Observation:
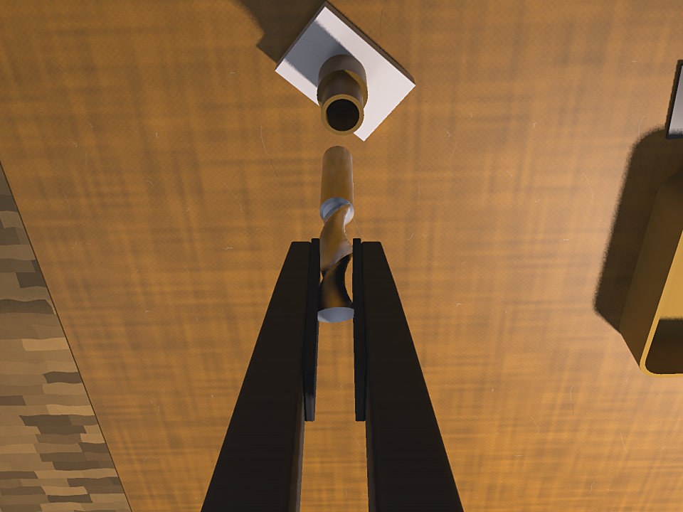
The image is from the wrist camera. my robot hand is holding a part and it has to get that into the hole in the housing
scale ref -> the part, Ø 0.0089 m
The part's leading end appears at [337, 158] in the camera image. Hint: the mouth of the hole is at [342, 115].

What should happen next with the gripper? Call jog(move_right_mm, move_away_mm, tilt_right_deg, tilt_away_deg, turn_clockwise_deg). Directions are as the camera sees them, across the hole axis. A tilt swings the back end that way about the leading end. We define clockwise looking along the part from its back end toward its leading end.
jog(1.5, -1.7, 0, 0, 0)
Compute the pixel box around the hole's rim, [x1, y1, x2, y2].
[325, 98, 359, 131]
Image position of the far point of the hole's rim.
[342, 131]
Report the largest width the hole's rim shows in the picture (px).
34 px
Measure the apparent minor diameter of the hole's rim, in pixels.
32 px
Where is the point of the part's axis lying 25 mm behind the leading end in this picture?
[336, 199]
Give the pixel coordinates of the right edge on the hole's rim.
[359, 115]
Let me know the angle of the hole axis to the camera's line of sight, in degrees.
22°
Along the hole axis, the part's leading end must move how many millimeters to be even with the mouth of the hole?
30 mm
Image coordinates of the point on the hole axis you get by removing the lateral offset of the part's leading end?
[342, 153]
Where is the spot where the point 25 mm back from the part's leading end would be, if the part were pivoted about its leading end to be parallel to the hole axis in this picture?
[336, 199]
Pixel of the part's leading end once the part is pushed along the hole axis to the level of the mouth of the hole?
[337, 120]
